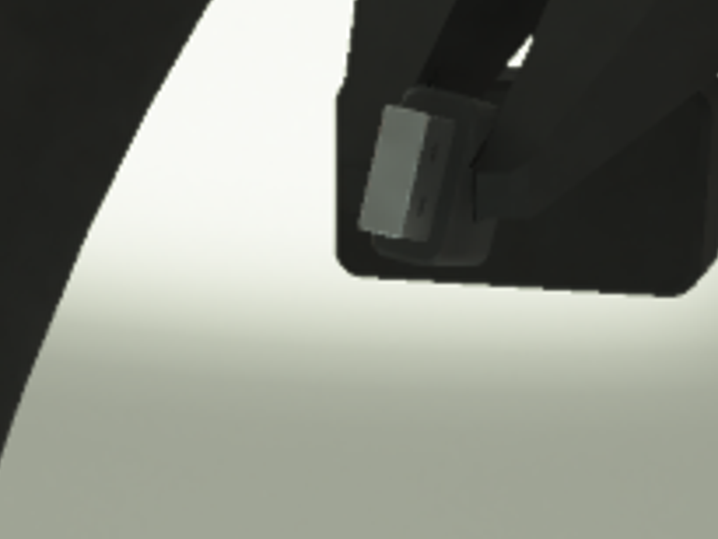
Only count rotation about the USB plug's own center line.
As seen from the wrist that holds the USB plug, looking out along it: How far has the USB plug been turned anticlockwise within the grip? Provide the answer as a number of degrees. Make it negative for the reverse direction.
11
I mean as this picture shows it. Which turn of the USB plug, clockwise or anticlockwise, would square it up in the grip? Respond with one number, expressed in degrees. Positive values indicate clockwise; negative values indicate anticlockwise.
-11
